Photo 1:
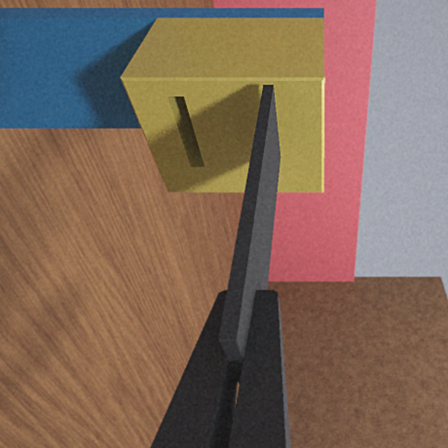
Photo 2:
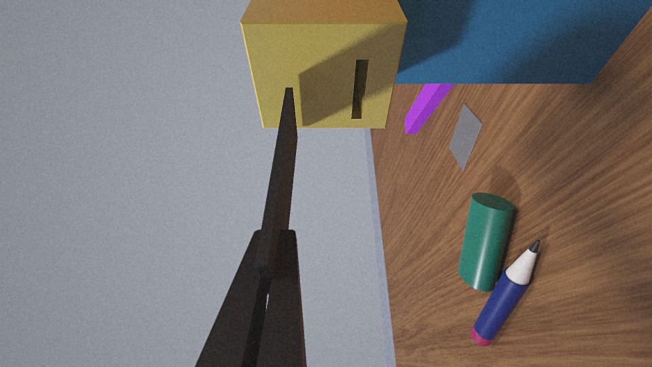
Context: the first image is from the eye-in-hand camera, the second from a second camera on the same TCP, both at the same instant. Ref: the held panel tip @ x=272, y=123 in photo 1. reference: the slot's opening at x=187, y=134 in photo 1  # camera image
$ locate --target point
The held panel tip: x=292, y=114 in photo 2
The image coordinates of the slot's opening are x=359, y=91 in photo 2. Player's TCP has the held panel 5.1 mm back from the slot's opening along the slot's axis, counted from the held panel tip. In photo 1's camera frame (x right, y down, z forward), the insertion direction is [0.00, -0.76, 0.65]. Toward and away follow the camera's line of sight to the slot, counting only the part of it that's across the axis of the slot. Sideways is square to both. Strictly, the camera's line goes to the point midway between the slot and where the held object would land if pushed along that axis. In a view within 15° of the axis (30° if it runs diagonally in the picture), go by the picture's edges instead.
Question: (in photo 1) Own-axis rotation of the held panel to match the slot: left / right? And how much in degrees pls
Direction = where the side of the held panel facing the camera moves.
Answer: 0°
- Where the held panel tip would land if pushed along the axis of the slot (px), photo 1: x=274, y=113
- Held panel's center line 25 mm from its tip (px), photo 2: x=287, y=152

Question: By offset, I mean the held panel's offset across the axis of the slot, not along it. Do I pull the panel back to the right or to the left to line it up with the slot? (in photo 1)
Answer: left
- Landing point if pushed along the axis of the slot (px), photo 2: x=293, y=107
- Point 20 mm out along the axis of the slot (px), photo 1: x=173, y=174
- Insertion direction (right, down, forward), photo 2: [0.00, -0.76, 0.65]
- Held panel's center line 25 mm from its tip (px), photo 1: x=265, y=177
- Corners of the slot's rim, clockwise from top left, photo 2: x=356, y=59, x=368, y=59, x=361, y=119, x=351, y=119
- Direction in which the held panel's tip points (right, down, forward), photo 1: [0.00, -0.76, 0.65]
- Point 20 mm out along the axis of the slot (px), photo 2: x=363, y=119

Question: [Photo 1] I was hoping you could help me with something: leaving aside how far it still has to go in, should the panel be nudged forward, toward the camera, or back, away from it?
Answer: back

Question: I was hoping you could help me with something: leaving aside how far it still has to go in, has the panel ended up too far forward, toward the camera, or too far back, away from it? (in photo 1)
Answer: forward
